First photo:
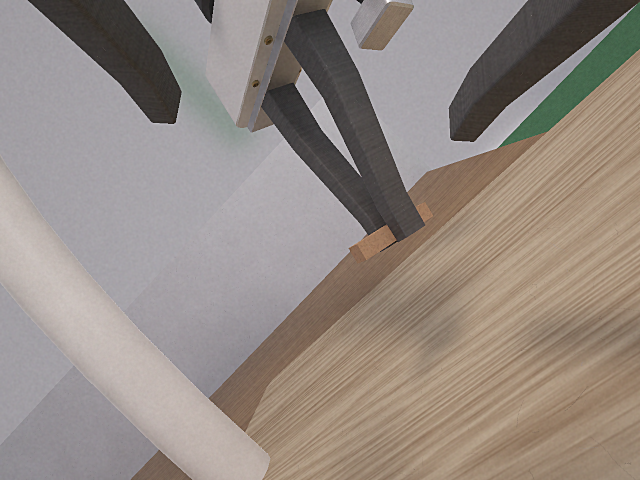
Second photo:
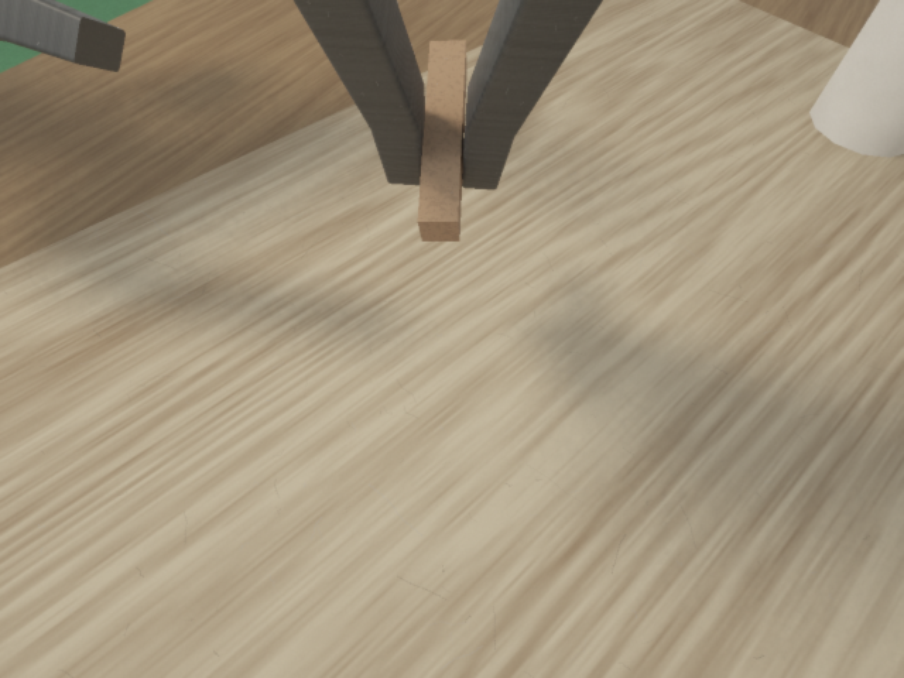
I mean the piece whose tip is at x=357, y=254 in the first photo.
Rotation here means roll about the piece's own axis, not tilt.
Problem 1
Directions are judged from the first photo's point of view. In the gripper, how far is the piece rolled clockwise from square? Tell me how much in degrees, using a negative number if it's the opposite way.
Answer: 4.5

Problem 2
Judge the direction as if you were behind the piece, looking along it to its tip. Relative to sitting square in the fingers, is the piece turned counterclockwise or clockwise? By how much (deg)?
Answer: Counterclockwise, 4.5°
